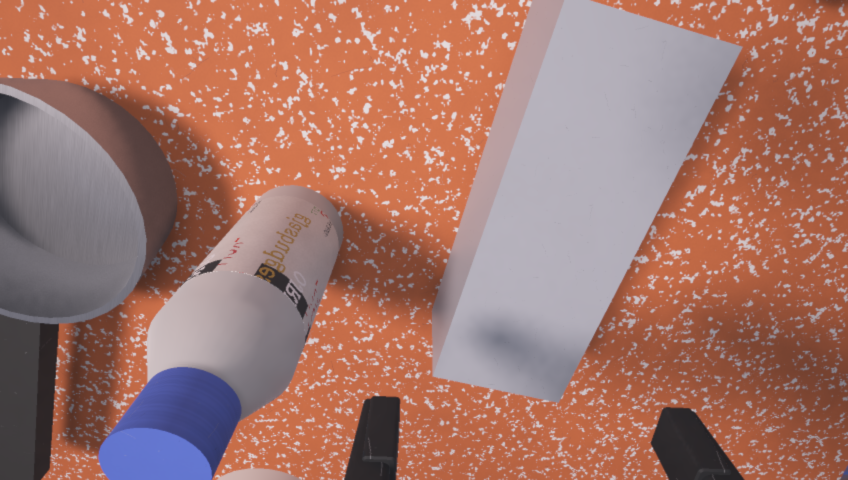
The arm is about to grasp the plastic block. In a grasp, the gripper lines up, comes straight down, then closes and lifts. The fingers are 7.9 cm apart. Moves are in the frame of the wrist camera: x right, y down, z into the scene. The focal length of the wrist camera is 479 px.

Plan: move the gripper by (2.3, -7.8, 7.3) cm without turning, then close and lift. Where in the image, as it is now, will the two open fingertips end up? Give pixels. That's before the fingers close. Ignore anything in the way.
(458, 187) and (630, 195)

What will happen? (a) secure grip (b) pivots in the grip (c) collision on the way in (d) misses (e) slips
a

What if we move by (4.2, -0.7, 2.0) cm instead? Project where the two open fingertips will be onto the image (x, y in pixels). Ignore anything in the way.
(522, 376) and (747, 384)

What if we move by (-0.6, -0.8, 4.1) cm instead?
(390, 357) and (590, 365)
